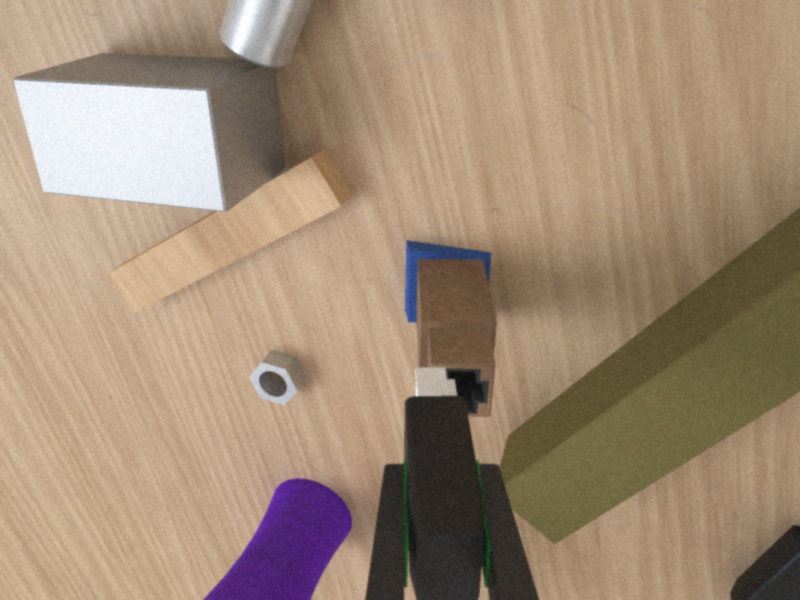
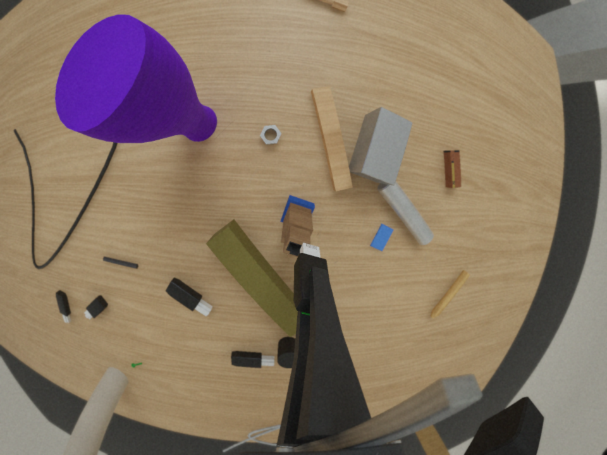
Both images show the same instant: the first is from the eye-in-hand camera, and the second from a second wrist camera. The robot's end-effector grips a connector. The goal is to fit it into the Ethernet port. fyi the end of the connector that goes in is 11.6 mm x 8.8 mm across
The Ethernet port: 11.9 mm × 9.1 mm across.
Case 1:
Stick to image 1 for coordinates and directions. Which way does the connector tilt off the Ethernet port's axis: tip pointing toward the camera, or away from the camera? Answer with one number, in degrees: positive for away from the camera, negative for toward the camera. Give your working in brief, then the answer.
Tip at (429, 388)
50 mm back along its center line: (448, 563)
If it were straight, that would be at (440, 566)
The difference has a component of 2.1 px toward the camera
At about 4.13 px/mm, that's 2.1 / 4.13 = 0.5 mm
Its back end leans asin(0.5 / 50) = 1° that way, so its tip points away from the camera
Final answer: +1
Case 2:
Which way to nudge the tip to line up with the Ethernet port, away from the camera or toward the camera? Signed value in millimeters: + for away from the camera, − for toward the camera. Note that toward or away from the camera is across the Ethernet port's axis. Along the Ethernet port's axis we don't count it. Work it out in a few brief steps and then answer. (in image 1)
Image 1: tip at (429, 388), Ethernet port at (461, 391)
Image 2: tip at (309, 248), Ethernet port at (296, 248)
Let g be the gap along the axis, d the offset away from image 1's camera, and s the offset to the right in image 1
s ≈ -7.4 mm
In image 1 it looks -1.6 mm out along the axis: 0.6 g + 0.8 d + 0.03 s = -1.6
In image 2 it looks 8.8 mm across the axis (right is positive): -0.98 d - 0.21 s = 8.8
Solving: g = 7.6 mm, d = -7.4 mm
Final answer: +7.4
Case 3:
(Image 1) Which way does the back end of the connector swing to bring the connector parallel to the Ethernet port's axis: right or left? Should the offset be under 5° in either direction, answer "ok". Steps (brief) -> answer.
Tip at (429, 388)
50 mm back along its center line: (448, 563)
If it were straight, that would be at (440, 566)
The difference has a component of 7.9 px right
At about 5.99 px/mm, that's 7.9 / 5.99 = 1.3 mm
Its back end leans asin(1.3 / 50) = 1° that way, so its tip points left
Final answer: ok
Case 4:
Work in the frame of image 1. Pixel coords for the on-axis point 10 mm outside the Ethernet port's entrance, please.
(464, 417)
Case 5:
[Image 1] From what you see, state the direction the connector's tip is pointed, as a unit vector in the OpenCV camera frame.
[-0.03, -0.48, 0.88]
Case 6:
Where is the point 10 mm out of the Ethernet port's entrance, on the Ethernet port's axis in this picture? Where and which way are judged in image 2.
(296, 256)
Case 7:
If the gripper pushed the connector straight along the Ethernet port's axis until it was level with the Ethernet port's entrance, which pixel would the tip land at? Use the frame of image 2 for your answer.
(309, 242)
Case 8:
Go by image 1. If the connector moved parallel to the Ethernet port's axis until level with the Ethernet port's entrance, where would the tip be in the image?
(428, 369)
